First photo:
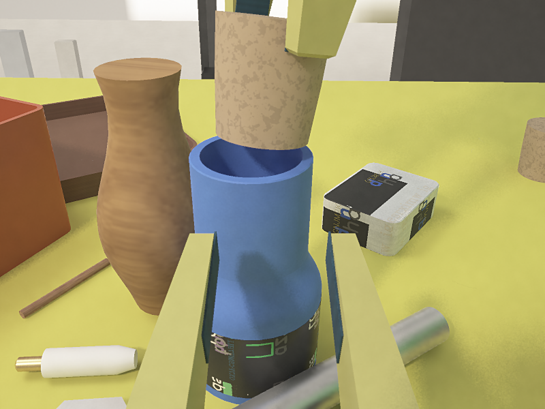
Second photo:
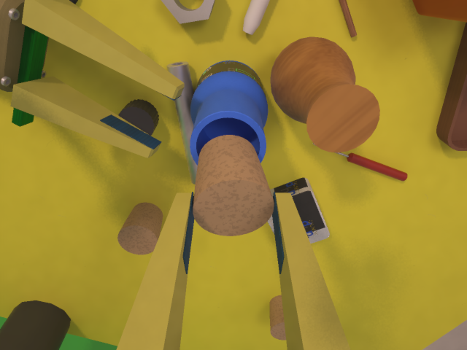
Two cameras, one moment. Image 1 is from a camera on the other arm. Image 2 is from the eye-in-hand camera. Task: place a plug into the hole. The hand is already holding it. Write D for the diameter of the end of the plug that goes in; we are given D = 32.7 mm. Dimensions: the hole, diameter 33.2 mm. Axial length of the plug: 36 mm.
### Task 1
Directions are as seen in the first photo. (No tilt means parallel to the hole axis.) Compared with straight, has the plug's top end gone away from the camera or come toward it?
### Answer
Away
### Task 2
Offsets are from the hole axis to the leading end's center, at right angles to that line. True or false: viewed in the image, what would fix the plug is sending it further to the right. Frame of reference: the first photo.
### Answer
False
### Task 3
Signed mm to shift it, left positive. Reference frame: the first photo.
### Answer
3 mm
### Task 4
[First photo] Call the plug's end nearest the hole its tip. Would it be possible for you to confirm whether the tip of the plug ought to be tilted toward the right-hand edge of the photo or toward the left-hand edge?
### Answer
It ought to be tilted toward the right-hand edge.
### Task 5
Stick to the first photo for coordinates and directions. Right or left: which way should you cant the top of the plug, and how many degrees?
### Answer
Left, 6 degrees
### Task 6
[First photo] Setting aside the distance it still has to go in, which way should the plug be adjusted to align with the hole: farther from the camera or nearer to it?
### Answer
Nearer
